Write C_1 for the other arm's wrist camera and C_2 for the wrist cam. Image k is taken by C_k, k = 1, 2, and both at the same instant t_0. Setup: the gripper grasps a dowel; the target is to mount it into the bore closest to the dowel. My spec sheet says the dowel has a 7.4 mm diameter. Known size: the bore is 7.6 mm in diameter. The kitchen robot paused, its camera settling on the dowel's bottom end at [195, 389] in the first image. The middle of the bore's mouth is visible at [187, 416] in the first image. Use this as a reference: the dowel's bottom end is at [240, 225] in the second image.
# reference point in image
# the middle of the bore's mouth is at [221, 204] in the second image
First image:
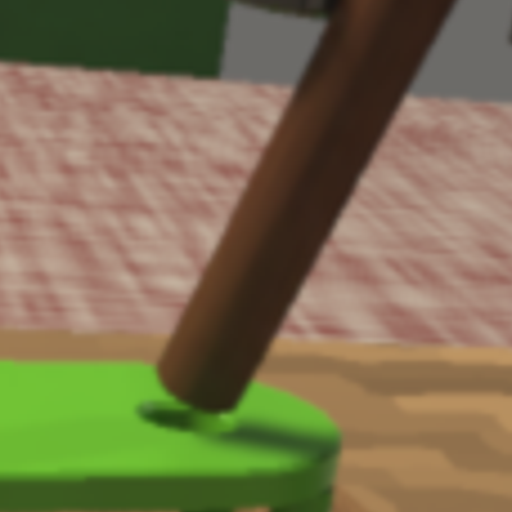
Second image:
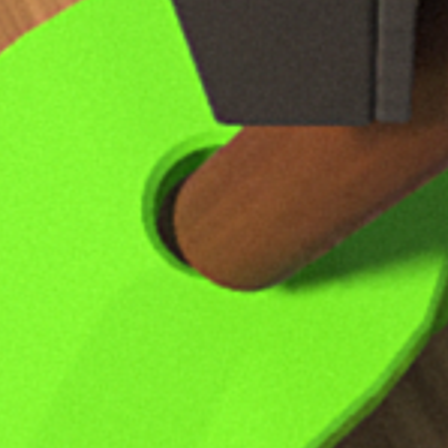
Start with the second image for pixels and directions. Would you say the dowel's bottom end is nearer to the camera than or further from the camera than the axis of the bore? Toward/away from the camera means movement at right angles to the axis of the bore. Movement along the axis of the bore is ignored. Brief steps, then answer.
The second image: leading end at [240, 225], bore at [221, 204]
The first image: leading end at [195, 389], bore at [187, 416]
Let g be the gap along the axis, d the offset away from the second image's camera, and s the offset to the right in the second image
s ≈ 0.8 mm
In the second image it looks -1.2 mm out along the axis: 0.37 g + 0.93 d - 0.01 s = -1.2
In the first image it looks 2.1 mm out along the axis: 0.96 g + 0.28 d - 0.06 s = 2.1
Solving: g = 3.0 mm, d = -2.5 mm
=> Nearer

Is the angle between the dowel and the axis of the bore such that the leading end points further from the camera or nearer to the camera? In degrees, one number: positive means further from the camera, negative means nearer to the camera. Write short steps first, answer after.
Leading end at [240, 225]
20 mm back along its center line: [381, 112]
If it were straight, that would be at [218, 59]
The difference has a component of 60.8 px nearer to the camera
At about 21.05 px/mm, that's 60.8 / 21.05 = 2.9 mm
Its top leans asin(2.9 / 20) = 8° that way, so its leading end points further from the camera
=> +8

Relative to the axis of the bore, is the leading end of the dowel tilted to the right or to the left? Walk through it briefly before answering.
Leading end at [240, 225]
20 mm back along its center line: [381, 112]
If it were straight, that would be at [218, 59]
The difference has a component of 153.7 px to the right
At about 23.1 px/mm, that's 153.7 / 23.1 = 6.7 mm
Its top leans asin(6.7 / 20) = 20° that way, so its leading end points to the left
=> Left

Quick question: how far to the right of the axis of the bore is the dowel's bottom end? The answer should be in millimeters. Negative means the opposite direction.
+0.8
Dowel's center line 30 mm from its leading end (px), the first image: [375, 43]
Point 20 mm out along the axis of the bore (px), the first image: [224, 165]
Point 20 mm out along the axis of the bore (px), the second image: [197, 40]
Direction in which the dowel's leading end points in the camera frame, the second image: [-0.35, 0.24, 0.91]
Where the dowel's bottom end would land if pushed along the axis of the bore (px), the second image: [243, 246]
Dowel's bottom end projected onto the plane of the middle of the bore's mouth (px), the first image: [190, 426]
